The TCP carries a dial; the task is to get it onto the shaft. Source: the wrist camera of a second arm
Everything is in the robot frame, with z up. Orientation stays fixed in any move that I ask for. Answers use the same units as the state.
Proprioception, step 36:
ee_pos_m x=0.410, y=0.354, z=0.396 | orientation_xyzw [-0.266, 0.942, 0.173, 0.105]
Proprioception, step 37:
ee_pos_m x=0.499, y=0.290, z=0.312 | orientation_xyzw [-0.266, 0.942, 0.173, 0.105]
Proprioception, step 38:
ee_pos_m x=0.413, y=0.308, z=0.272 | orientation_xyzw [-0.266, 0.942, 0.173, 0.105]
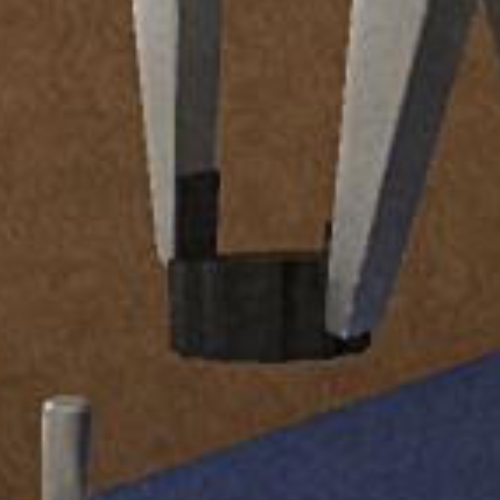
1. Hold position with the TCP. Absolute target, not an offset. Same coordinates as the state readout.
x=0.413, y=0.308, z=0.272

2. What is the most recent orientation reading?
[-0.266, 0.942, 0.173, 0.105]
